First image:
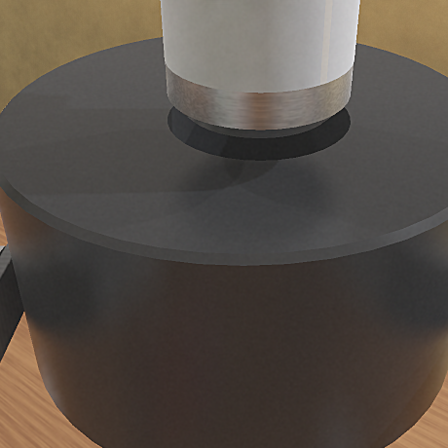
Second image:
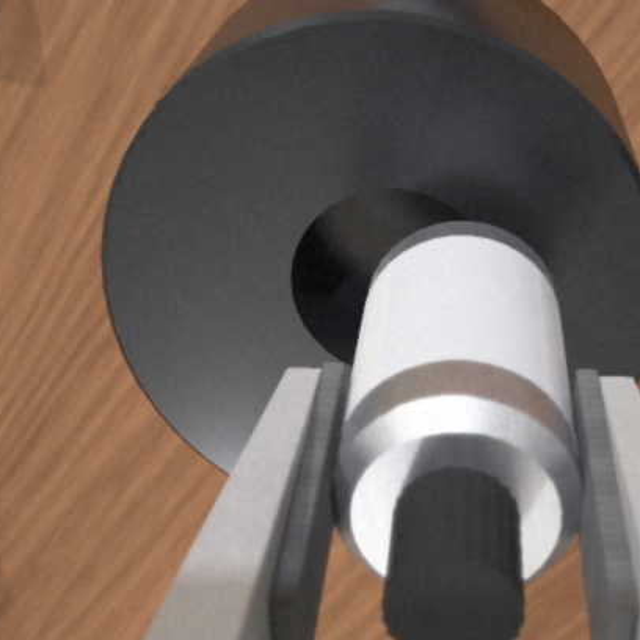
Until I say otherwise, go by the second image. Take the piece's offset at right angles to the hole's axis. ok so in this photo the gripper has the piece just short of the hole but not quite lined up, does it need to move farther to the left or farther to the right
farther to the left

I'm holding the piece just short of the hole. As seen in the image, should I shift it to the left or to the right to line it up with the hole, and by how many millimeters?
To the left, 8.3 mm

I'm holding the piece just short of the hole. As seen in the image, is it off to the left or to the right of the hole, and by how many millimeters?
To the right, 8.3 mm

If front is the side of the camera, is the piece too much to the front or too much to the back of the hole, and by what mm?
Too much to the front, 1.3 mm.

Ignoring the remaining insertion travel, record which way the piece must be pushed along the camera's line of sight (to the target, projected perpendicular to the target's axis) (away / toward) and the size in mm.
Away, 1.3 mm
